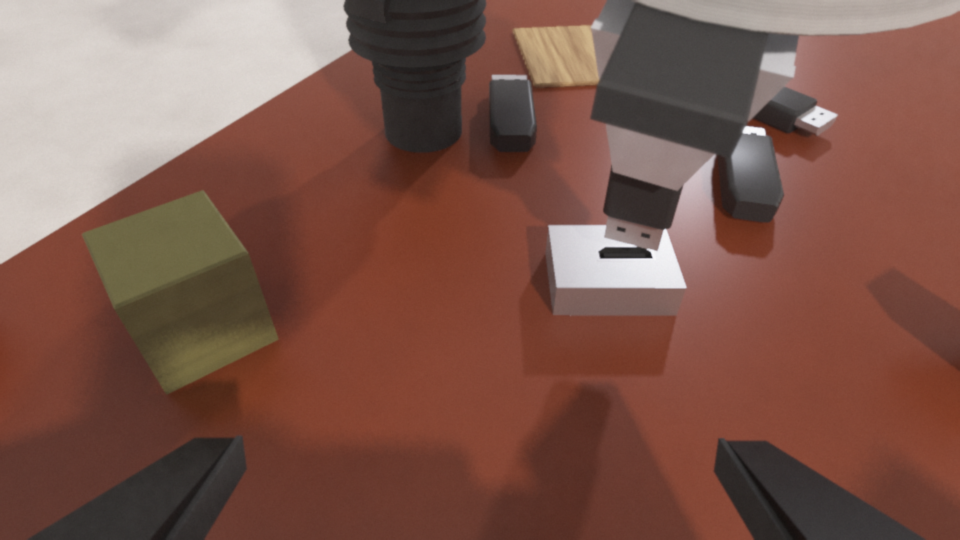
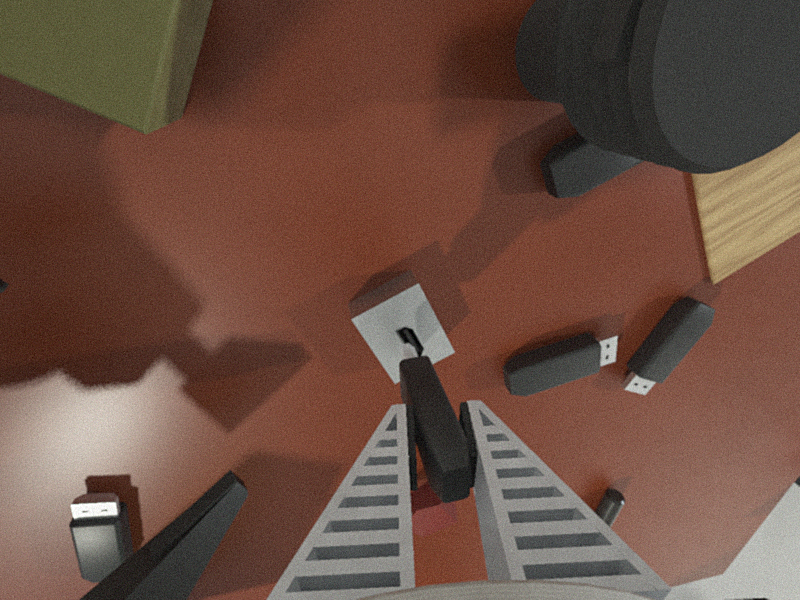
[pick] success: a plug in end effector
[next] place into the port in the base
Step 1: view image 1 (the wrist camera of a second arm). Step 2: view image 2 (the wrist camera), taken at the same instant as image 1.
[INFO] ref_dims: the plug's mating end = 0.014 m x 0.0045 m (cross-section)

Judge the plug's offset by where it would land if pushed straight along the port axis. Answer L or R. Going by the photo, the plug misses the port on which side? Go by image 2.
L
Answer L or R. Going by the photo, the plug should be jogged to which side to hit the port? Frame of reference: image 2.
R
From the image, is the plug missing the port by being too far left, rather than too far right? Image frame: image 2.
Yes
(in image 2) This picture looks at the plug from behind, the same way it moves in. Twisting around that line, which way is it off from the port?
Clockwise.
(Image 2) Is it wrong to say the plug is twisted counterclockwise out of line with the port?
Yes
